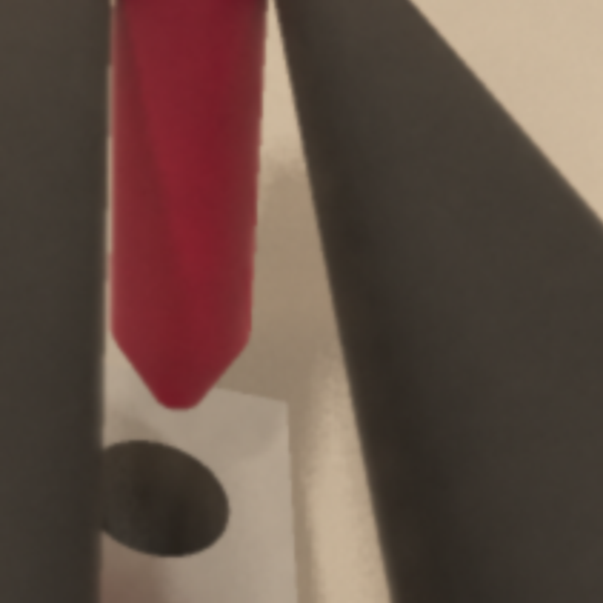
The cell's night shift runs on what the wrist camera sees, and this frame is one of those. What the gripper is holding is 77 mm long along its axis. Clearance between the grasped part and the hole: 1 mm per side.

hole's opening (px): (154, 496)
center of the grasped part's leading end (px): (178, 392)
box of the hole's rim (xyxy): [79, 440, 228, 557]
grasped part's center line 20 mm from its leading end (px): (183, 232)
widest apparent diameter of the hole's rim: 154 px
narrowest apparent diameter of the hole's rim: 110 px
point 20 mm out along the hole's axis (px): (196, 347)
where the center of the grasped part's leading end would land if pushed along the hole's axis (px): (154, 480)
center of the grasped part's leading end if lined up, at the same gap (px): (179, 407)
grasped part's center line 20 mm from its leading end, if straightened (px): (222, 236)

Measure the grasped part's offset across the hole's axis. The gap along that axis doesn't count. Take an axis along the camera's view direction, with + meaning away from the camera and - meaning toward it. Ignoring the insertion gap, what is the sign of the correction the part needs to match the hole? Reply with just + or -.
-

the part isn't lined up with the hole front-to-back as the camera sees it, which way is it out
back, away from the camera

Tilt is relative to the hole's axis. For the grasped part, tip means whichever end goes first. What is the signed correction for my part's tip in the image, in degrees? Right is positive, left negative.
-11°

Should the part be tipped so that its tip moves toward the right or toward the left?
Its tip should move toward the left.
